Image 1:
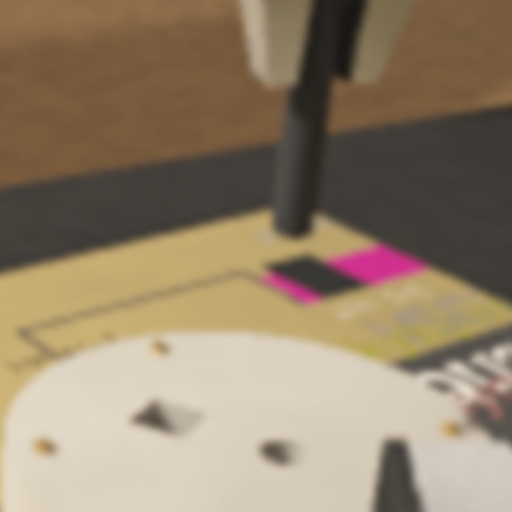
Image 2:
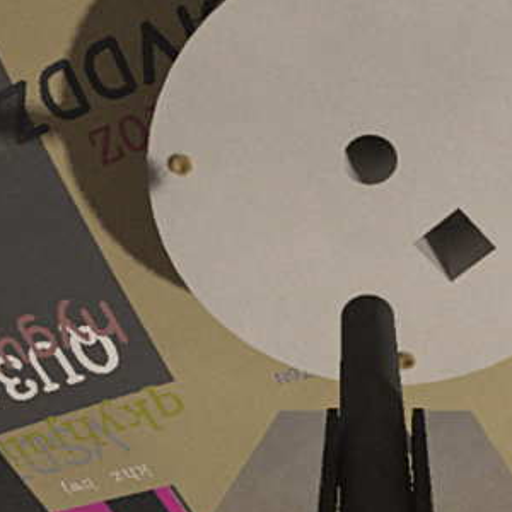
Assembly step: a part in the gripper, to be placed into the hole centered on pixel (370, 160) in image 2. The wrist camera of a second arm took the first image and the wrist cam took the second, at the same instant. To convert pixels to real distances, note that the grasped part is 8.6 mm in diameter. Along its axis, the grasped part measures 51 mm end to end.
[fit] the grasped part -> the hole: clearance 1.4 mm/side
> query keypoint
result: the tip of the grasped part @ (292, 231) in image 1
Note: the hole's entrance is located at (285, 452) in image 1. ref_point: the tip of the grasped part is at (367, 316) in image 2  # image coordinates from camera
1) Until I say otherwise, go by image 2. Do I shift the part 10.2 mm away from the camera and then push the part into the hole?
No. That move goes the wrong way. Tilt the part's back end 3 degrees away from the camera, pivoting on its tip. Move the part 10.2 mm towards the camera. Then slide it straight in.
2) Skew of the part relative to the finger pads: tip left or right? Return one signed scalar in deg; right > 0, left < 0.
-2
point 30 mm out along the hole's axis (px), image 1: (304, 321)
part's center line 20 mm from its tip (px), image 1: (304, 135)
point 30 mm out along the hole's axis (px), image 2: (368, 219)
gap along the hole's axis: 44.9 mm
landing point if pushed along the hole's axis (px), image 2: (369, 204)
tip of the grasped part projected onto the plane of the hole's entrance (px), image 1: (266, 429)
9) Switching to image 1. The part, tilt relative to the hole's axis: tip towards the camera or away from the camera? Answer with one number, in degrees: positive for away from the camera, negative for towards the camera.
3
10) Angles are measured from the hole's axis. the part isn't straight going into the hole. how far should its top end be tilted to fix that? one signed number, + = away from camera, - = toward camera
+3°
